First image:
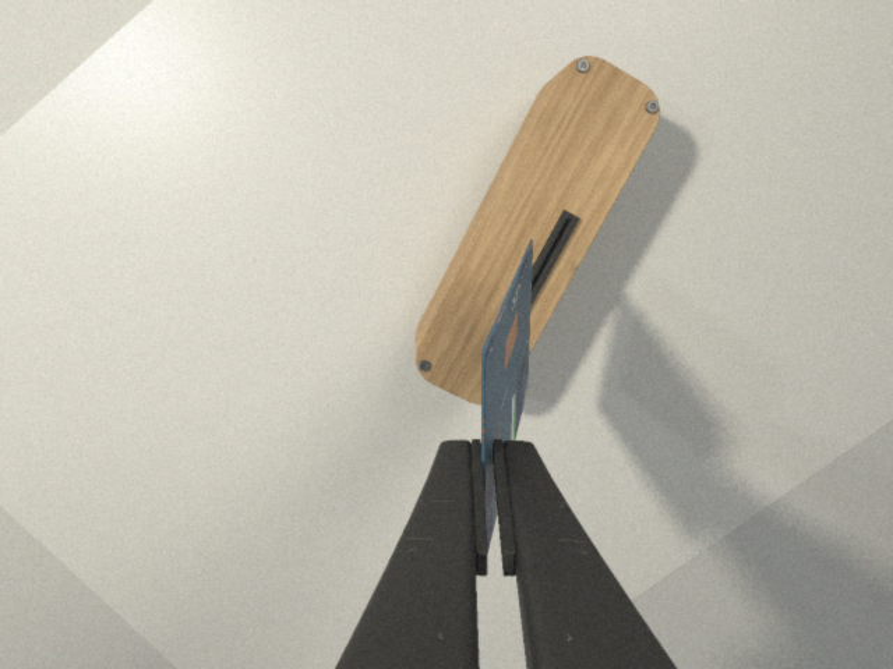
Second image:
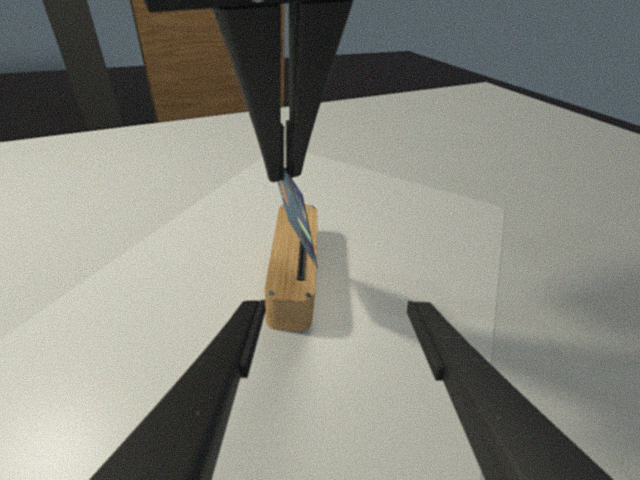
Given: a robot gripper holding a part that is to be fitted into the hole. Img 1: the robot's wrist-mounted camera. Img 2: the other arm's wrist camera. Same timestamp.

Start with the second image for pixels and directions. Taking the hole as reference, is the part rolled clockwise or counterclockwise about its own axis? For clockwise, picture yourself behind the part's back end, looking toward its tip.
counterclockwise
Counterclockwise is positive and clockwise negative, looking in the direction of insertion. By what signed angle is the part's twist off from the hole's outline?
+27.8°
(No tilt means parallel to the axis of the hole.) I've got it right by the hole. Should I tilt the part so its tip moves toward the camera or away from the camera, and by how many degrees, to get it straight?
Tip toward the camera, 17.6°
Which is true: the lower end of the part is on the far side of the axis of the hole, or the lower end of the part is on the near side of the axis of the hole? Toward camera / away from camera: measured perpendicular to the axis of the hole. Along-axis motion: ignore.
near side
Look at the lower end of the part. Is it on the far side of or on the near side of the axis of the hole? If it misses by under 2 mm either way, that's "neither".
near side
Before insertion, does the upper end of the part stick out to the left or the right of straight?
left
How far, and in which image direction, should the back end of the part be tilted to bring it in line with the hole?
9.7° to the right
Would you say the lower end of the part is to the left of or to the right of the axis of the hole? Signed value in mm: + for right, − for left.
-1
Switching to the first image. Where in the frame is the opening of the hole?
[532, 287]
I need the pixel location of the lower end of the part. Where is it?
[529, 317]
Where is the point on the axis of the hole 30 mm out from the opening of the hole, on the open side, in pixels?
[550, 300]
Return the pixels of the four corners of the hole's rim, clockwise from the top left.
[566, 221], [569, 223], [499, 350], [496, 348]
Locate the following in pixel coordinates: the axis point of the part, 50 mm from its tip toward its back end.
[507, 387]
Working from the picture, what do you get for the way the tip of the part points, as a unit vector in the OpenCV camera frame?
[0.24, -0.39, 0.89]
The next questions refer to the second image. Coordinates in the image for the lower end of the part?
[302, 243]
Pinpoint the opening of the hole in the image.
[302, 253]
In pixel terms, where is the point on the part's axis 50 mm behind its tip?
[292, 203]
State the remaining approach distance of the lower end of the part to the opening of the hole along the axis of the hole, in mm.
19 mm
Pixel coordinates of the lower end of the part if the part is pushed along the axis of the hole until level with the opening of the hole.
[301, 260]
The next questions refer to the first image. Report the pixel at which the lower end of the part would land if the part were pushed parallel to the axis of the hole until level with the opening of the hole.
[519, 307]
